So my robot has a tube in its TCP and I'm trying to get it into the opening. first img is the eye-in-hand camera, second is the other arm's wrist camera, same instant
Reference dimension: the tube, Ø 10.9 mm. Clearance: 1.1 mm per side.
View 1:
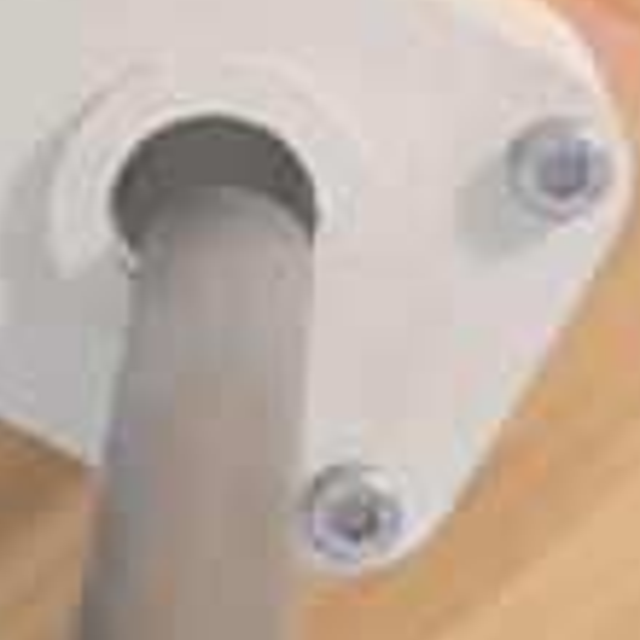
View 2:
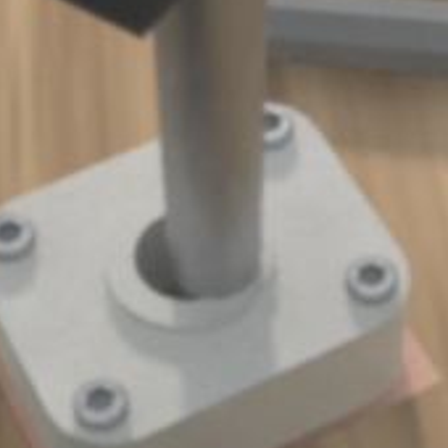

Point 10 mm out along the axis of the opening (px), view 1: x=215, y=267

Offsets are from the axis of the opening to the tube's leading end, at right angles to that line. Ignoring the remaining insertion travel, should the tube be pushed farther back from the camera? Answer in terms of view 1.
No.

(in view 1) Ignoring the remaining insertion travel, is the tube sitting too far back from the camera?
Yes.
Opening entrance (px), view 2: x=189, y=254
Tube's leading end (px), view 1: x=226, y=268
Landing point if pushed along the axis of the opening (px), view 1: x=225, y=264
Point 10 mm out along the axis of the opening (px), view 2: x=184, y=205
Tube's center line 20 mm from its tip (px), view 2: x=212, y=170
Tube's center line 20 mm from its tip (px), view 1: x=209, y=406
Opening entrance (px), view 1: x=212, y=216
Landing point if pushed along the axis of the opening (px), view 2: x=215, y=261

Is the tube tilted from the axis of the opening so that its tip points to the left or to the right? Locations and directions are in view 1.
Right

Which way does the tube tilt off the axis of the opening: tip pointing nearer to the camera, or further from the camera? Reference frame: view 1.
Nearer

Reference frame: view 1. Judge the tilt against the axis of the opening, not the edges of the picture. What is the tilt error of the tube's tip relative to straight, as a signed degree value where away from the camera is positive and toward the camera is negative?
-4.3°
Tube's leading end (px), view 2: x=214, y=258
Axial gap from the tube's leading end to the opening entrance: 0.7 mm
